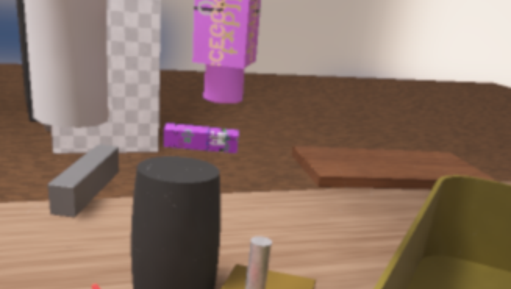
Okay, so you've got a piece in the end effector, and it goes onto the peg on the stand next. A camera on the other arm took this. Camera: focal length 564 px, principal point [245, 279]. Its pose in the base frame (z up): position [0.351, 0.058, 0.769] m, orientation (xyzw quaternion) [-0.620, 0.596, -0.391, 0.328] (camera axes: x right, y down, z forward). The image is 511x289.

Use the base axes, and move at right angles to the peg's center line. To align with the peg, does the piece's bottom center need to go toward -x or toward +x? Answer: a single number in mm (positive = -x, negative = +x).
-14.4
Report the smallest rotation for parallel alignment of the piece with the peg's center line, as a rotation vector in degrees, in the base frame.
[1, 1, 0]
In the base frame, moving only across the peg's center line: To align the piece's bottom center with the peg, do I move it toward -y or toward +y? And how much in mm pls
21.3 mm -y
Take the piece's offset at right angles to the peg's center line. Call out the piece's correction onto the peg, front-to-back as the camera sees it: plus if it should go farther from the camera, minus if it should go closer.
+15.4 mm
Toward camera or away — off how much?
15.4 mm toward the camera.
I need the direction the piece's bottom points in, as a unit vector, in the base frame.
[0.01, -0.02, -1.00]
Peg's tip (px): [261, 241]
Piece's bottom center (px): [223, 98]
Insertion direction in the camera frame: [-0.09, 0.87, 0.48]
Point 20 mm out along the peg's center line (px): [266, 198]
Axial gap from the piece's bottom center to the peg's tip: 62.0 mm
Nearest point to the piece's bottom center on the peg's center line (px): [278, 96]
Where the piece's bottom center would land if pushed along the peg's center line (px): [211, 251]
